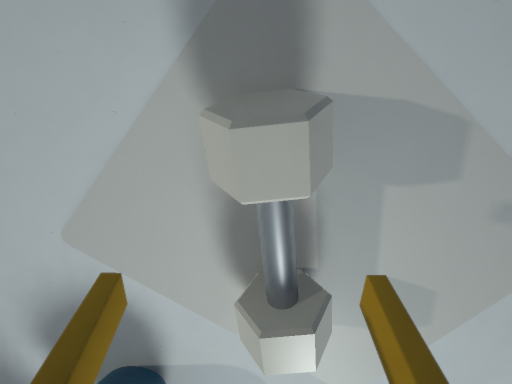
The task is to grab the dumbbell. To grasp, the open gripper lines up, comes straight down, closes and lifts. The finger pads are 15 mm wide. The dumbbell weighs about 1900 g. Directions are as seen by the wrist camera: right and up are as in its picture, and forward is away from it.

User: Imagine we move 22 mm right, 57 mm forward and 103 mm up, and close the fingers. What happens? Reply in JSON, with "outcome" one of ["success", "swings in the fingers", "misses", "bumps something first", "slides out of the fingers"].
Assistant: {"outcome": "misses"}
